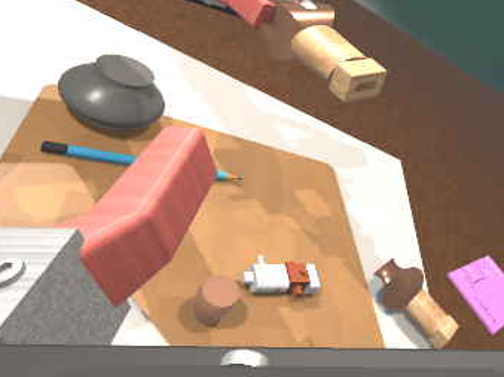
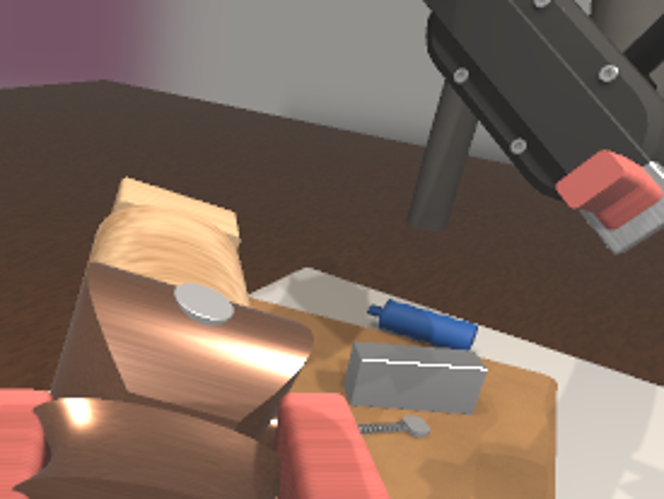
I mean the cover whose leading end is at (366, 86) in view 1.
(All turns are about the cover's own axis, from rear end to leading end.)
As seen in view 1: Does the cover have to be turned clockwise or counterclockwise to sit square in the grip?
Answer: clockwise
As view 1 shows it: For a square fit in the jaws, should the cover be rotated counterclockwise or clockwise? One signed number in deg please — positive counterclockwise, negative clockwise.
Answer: -18
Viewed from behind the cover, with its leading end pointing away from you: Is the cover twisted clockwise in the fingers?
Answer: yes
